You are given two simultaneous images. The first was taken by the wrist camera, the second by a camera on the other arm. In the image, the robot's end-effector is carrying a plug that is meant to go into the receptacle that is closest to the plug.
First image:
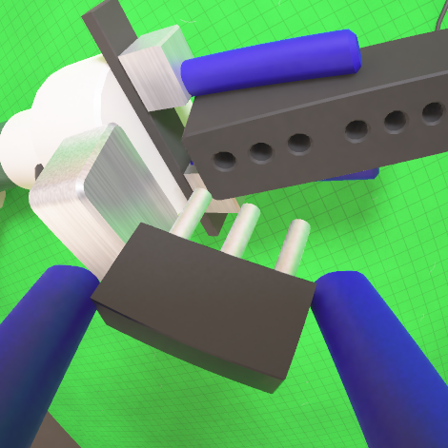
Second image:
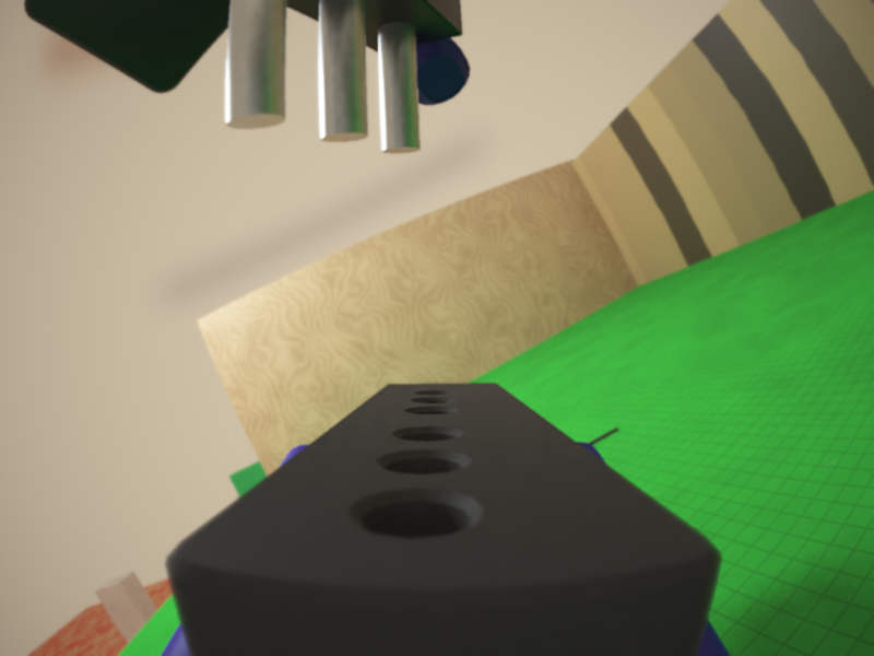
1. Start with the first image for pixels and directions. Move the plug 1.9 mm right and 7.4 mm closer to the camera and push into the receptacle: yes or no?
No. That move goes the wrong way. Swing the plug's tail end 16° right and 4° closer to the camera, pivoting on its leading end. Turn it 23° counterclockwise, as seen from its tail end. Shift the plug 1.9 mm right and 7.4 mm farther from the camera. Then push it straight in.
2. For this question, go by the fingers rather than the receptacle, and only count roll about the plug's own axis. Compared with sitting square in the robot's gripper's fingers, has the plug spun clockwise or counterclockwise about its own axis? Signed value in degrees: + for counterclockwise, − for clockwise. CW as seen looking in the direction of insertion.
1
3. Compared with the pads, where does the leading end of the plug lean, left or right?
Right
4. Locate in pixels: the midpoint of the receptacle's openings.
(261, 153)
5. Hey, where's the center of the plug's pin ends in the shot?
(250, 210)
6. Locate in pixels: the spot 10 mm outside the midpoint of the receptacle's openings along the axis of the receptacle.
(260, 175)
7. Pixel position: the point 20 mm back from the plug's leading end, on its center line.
(217, 282)
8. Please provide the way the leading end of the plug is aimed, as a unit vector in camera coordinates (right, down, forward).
[0.41, -0.65, 0.64]
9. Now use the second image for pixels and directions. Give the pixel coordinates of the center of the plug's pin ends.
(344, 137)
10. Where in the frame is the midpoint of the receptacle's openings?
(423, 460)
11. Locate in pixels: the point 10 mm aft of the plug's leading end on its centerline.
(342, 46)
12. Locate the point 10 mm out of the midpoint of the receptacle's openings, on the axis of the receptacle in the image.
(421, 349)
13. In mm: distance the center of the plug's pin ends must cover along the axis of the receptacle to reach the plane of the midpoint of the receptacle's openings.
30.7 mm
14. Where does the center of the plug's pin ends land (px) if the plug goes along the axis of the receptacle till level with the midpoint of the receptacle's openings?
(341, 457)
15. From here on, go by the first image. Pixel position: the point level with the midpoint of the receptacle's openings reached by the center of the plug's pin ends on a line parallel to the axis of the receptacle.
(255, 133)
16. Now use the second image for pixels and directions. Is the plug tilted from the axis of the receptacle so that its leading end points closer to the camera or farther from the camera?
Farther
